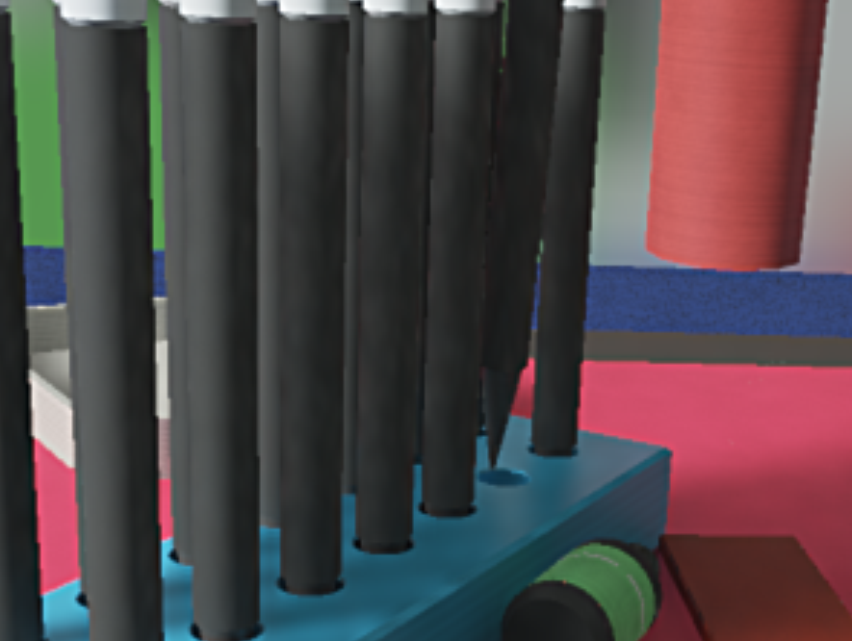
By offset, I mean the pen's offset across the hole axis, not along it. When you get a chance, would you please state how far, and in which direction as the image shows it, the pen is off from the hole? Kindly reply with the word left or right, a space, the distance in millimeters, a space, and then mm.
left 2.6 mm
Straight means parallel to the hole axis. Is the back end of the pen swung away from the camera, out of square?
No
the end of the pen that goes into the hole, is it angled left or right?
left
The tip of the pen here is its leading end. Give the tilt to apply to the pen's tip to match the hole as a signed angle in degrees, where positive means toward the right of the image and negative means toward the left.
+2.6°
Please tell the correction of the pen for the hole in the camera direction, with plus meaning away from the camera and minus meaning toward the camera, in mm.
+3.7 mm
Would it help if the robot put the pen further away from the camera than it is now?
Yes
